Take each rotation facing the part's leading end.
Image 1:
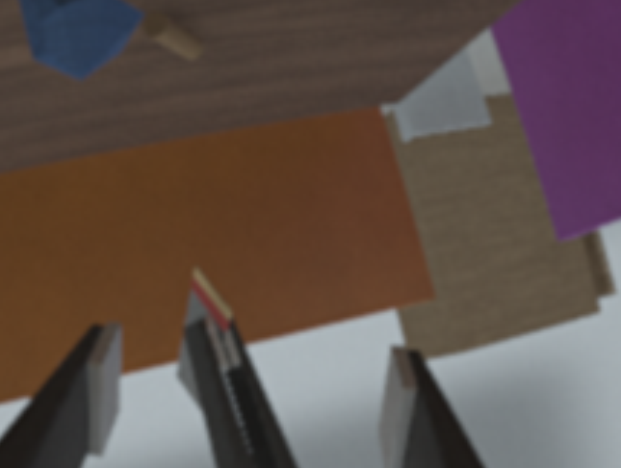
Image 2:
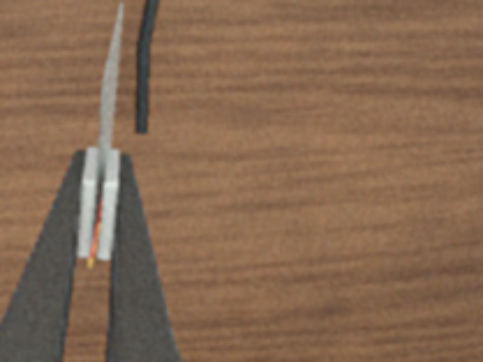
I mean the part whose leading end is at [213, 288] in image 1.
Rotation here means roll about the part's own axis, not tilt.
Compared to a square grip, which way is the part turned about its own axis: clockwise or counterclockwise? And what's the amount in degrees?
counterclockwise, 6.4 degrees
